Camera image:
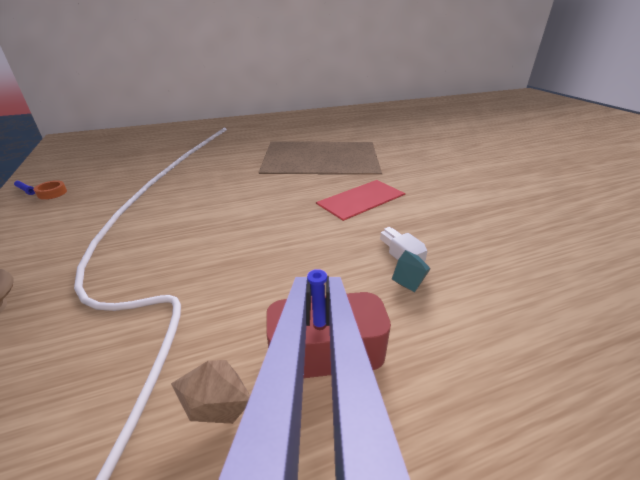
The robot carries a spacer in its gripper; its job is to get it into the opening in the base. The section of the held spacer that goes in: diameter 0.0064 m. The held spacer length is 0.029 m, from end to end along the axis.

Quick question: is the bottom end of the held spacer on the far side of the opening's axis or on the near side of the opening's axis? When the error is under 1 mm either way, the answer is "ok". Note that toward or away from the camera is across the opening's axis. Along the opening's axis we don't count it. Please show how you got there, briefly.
Leading end at (319, 321), opening at (319, 324)
Gap along the axis ≈ 3.9 mm
Pushed straight in, it lands at (319, 327)
Its miss has a component of 2.6 px to the near side
Scale that way ≈ 1.55 px/mm
Offset = 2.6 / 1.55 = 1.7 mm
Answer: Near side

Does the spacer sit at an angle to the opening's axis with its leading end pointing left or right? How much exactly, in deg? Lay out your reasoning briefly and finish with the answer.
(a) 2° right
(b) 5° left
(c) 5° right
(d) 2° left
Leading end at (319, 321)
20 mm back along its center line: (317, 291)
If it were straight, that would be at (319, 291)
The difference has a component of 1.7 px left
At about 2.19 px/mm, that's 1.7 / 2.19 = 0.8 mm
Its upper end leans asin(0.8 / 20) = 2° that way, so its leading end points right
Answer: a
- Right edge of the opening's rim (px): (326, 324)
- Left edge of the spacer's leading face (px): (313, 322)
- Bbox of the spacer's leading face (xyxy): [313, 317, 326, 327]
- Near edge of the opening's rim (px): (319, 330)
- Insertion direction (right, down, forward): [0.00, 0.82, 0.57]
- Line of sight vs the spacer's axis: 43°
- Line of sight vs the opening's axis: 42°
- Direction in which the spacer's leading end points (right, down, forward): [0.04, 0.83, 0.56]
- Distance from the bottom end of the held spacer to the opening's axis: 1.6 mm
